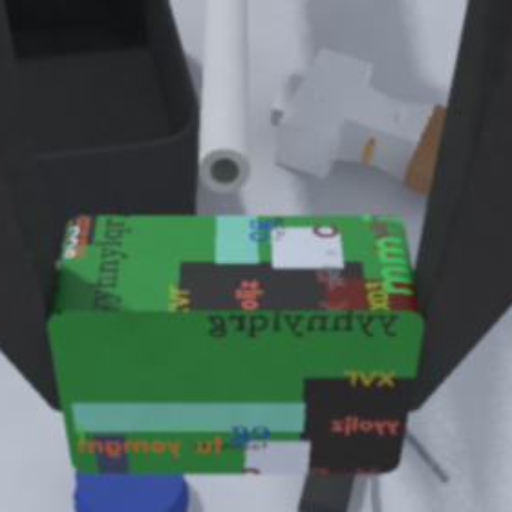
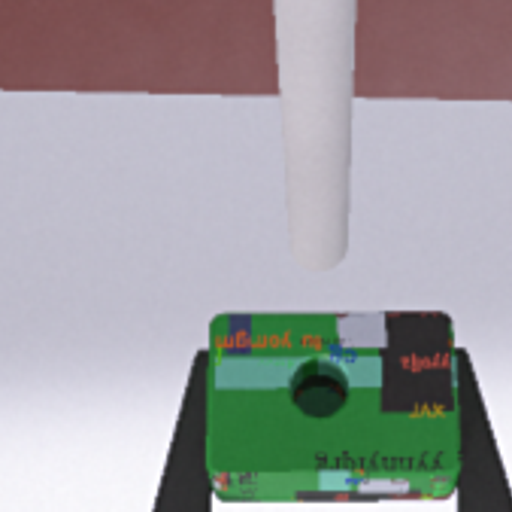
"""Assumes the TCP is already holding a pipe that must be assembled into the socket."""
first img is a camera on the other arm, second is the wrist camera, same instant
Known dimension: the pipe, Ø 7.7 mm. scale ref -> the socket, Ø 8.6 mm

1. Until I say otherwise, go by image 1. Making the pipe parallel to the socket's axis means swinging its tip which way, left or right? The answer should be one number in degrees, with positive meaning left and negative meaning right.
0.0
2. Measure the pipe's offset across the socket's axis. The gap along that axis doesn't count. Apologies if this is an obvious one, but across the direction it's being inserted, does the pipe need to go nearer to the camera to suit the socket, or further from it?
nearer
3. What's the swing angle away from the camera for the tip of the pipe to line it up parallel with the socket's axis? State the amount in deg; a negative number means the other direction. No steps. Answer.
-2.2
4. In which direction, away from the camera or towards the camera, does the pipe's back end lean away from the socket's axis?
Towards
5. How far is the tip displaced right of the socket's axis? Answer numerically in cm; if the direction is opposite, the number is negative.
0.04
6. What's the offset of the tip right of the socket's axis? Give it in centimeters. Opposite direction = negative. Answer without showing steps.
0.04
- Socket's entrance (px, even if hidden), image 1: [219, 303]
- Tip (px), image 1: [224, 171]
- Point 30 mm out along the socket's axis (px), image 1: [222, 166]
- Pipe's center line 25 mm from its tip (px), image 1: [225, 85]
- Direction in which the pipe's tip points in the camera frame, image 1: [0.00, 0.75, -0.66]
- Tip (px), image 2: [318, 242]
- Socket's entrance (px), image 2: [319, 386]
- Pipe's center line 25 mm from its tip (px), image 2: [317, 175]
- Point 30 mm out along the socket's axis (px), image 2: [318, 322]
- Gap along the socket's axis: 4.05 cm
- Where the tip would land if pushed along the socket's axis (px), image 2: [320, 337]
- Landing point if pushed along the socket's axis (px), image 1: [222, 349]
